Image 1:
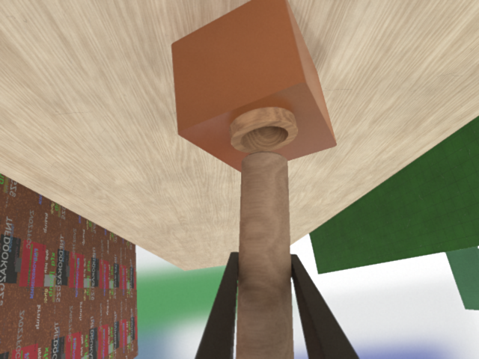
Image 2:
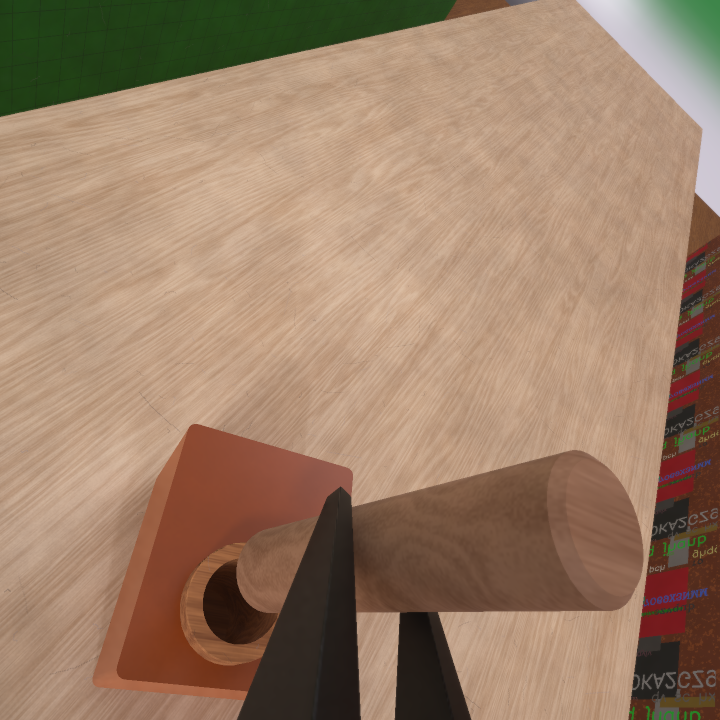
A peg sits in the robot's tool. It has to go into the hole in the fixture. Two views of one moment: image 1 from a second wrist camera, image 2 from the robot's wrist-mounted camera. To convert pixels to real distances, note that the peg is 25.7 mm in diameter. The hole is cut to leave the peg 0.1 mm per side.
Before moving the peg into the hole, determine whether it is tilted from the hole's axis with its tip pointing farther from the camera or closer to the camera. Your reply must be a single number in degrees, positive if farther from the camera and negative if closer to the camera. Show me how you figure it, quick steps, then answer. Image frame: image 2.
Tip at (270, 569)
50 mm back along its center line: (359, 557)
If it were straight, that would be at (340, 531)
The difference has a component of 8.2 px farther from the camera
At about 3.35 px/mm, that's 8.2 / 3.35 = 2.4 mm
Its tail end leans asin(2.4 / 50) = 3° that way, so its tip points closer to the camera
Answer: -3
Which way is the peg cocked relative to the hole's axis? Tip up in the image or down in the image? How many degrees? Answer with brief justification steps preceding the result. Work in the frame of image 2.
Tip at (270, 569)
50 mm back along its center line: (359, 557)
If it were straight, that would be at (340, 531)
The difference has a component of 32.1 px down in the image
At about 4.0 px/mm, that's 32.1 / 4.0 = 8.0 mm
Its tail end leans asin(8.0 / 50) = 9° that way, so its tip points up in the image
Answer: 9 deg up
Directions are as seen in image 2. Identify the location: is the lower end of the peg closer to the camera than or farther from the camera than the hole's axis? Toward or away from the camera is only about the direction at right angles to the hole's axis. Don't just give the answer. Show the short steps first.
Image 2: tip at (270, 569), hole at (243, 599)
Image 1: tip at (264, 159), hole at (264, 138)
Let g be the gap along the axis, d the offset away from image 2's camera, and s the offset downward in image 2
s ≈ -4.4 mm
In image 2 it looks 11.0 mm out along the axis: 0.33 g + 0.94 d + 0.03 s = 11.0
In image 1 it looks 11.6 mm out along the axis: 0.9 g + 0.35 d - 0.27 s = 11.6
Solving: g = 8.1 mm, d = 9.0 mm
Answer: farther
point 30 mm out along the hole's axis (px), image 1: (274, 191)
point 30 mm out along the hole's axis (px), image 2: (277, 583)
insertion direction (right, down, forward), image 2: [-0.51, 0.49, 0.71]
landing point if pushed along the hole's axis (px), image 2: (262, 574)
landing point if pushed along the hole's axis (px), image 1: (262, 146)
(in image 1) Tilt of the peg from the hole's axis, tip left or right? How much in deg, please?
9 deg right
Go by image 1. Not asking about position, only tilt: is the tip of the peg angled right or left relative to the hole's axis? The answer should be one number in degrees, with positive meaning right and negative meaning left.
9
